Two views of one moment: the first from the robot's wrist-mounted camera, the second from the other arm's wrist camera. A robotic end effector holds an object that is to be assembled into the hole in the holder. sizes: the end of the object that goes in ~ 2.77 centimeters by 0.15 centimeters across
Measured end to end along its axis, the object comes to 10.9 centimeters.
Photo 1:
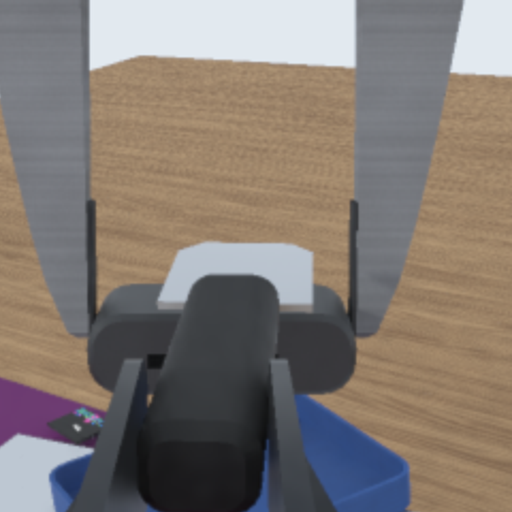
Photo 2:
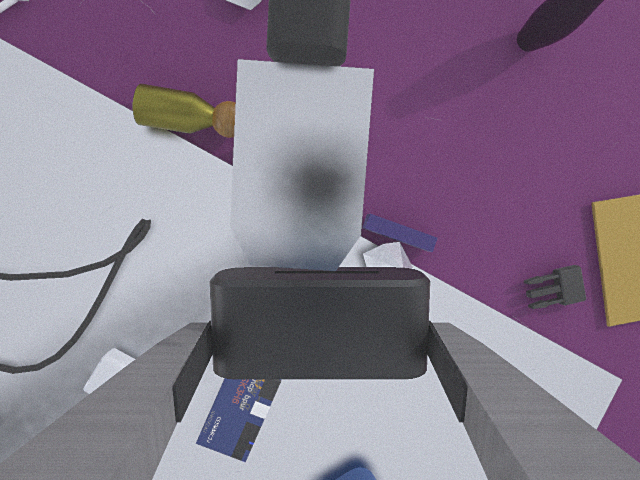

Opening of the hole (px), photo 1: (212, 361)
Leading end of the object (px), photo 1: (248, 244)
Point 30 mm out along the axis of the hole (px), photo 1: (210, 410)
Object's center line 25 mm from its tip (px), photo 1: (240, 278)
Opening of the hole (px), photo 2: (326, 272)
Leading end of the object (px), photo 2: (293, 267)
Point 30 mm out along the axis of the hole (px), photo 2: (327, 165)
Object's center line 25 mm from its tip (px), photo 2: (300, 150)
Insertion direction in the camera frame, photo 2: [0.00, 0.99, 0.14]
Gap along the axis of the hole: 7.4 mm
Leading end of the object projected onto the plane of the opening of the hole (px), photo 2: (293, 301)
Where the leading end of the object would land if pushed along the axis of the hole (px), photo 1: (247, 237)

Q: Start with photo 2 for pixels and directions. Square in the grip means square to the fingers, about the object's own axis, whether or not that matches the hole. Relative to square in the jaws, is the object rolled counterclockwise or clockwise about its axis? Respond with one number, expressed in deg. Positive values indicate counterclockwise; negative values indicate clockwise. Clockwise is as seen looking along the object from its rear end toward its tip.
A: 0

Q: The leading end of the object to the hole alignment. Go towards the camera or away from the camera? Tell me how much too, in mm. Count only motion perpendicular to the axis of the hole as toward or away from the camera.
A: 28.5 mm away

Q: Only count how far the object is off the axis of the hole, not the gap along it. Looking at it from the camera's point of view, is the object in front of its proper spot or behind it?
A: front

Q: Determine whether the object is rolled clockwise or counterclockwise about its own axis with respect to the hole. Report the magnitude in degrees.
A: 0°

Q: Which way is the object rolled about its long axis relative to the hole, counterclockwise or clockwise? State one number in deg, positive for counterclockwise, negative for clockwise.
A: 0

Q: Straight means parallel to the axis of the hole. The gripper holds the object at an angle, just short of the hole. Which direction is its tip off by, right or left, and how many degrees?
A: Left, 4 degrees

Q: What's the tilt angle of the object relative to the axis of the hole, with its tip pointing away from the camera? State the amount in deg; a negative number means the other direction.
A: -2
